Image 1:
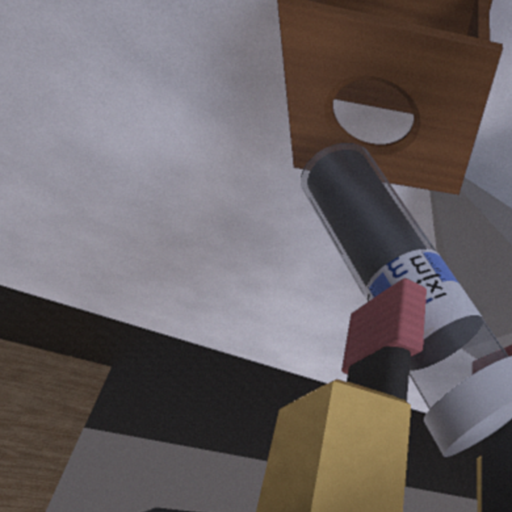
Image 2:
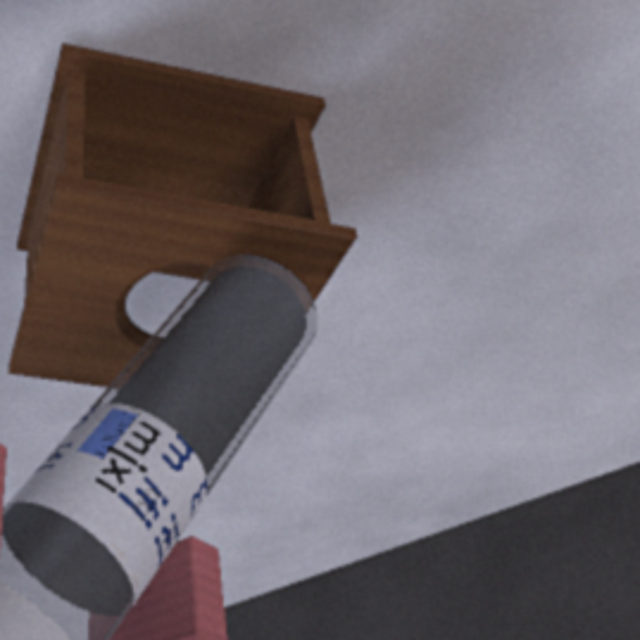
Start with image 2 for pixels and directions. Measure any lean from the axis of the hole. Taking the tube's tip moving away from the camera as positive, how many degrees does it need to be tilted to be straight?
-14°
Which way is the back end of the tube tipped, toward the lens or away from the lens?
Toward the lens
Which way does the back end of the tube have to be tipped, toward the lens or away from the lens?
Away from the lens
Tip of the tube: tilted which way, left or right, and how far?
30° to the right
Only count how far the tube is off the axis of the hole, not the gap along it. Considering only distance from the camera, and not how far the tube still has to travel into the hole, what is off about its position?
It is too close to the camera
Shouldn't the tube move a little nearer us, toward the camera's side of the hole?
No
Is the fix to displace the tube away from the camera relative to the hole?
Yes
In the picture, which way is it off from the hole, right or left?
right
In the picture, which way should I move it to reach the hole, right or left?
left
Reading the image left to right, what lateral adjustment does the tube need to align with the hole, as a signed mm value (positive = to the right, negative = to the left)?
-13.1 mm
